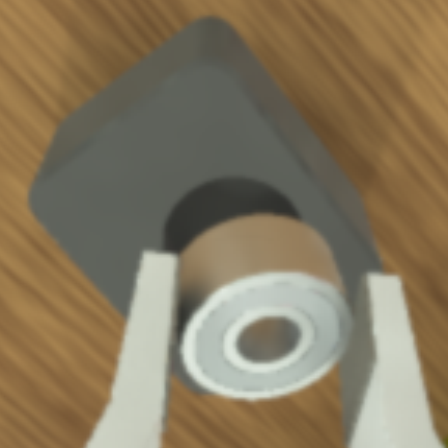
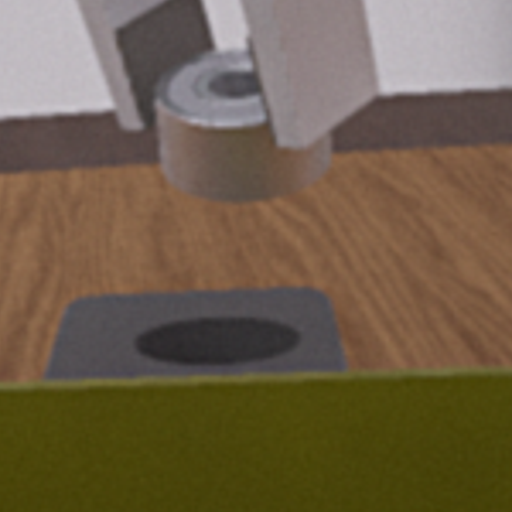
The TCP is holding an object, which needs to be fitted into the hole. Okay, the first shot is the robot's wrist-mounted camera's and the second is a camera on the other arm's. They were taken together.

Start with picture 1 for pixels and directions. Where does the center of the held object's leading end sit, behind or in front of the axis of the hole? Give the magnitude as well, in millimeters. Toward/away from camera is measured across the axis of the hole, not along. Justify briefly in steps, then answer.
Picture 1: leading end at (252, 280), hole at (234, 244)
Picture 2: leading end at (246, 159), hole at (217, 340)
Let g be the gap along the axis, d the offset away from picture 1's camera, and s the offset to the right in picture 1
s ≈ 2.9 mm
In picture 1 it looks 6.0 mm out along the axis: 0.42 g + 0.91 d - 0.02 s = 6.0
In picture 2 it looks 28.9 mm out along the axis: 0.96 g - 0.23 d - 0.16 s = 28.9
Solving: g = 29.0 mm, d = -6.7 mm
=> 6.7 mm in front

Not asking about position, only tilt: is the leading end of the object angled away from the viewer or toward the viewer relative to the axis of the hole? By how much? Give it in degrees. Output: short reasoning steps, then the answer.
Leading end at (252, 280)
10 mm back along its center line: (263, 323)
If it were straight, that would be at (254, 309)
The difference has a component of 15.5 px away from the viewer
At about 5.62 px/mm, that's 15.5 / 5.62 = 2.8 mm
Its tail end leans asin(2.8 / 10) = 16° that way, so its leading end points toward the viewer
=> 16 deg toward

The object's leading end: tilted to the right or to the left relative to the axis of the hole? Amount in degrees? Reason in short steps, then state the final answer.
Leading end at (252, 280)
10 mm back along its center line: (263, 323)
If it were straight, that would be at (254, 309)
The difference has a component of 9.3 px to the right
At about 6.38 px/mm, that's 9.3 / 6.38 = 1.5 mm
Its tail end leans asin(1.5 / 10) = 9° that way, so its leading end points to the left
=> 9 deg left

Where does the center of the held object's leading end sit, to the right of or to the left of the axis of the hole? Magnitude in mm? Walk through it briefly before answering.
Leading end at (252, 280), hole at (234, 244)
Gap along the axis ≈ 29.0 mm
Pushed straight in, it lands at (247, 211)
Its miss has a component of 15.3 px to the right
Scale that way ≈ 5.23 px/mm
Offset = 15.3 / 5.23 = 2.9 mm
=> 2.9 mm right
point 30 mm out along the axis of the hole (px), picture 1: (236, 320)
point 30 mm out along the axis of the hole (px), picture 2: (208, 160)
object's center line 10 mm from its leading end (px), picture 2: (242, 104)
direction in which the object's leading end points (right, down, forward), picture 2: [0.18, 0.82, 0.54]
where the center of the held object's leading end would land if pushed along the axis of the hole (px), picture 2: (254, 332)
